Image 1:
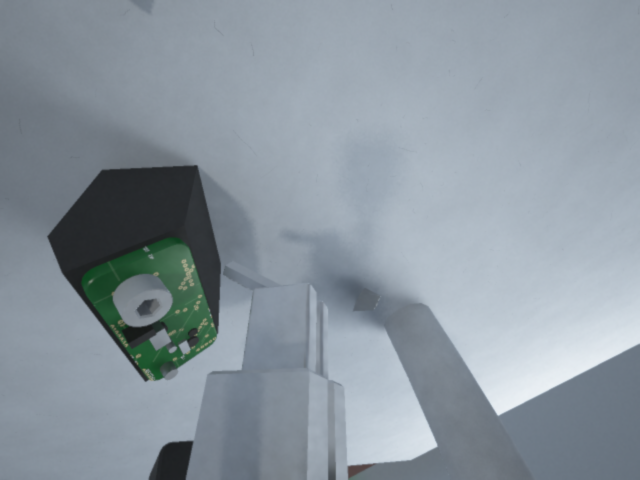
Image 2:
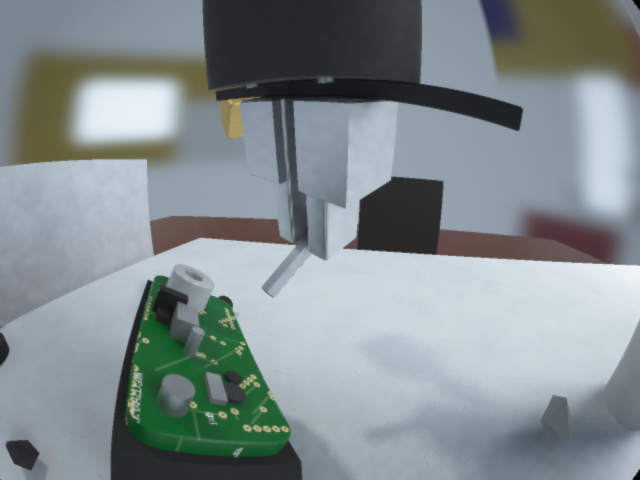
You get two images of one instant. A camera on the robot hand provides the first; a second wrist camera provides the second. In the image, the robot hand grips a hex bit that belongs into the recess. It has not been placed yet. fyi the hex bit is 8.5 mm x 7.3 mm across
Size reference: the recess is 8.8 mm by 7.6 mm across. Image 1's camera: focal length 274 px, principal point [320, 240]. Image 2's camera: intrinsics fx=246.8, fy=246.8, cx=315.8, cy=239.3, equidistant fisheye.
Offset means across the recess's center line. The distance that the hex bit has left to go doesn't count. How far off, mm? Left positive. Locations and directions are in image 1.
-33 mm

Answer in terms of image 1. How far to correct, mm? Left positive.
33 mm

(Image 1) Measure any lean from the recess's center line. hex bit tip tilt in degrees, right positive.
-14

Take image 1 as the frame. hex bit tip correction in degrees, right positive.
14

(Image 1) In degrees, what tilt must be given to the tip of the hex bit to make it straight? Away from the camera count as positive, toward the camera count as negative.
+2°

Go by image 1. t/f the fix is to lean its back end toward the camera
true

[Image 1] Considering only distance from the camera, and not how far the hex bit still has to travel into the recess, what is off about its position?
It is too far from the camera

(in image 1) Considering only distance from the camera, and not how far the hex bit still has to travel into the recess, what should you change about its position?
Move it closer to the camera

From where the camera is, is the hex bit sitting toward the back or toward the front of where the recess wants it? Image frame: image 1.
back
